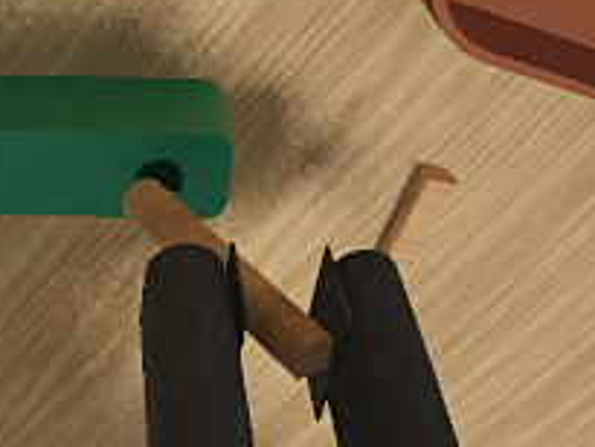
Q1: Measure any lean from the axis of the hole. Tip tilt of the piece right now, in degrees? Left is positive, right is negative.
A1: +28°
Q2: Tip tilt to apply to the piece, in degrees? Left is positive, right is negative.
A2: -28°
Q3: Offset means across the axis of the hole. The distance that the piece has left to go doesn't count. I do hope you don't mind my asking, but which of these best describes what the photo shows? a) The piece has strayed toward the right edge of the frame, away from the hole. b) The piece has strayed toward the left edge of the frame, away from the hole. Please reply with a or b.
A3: b
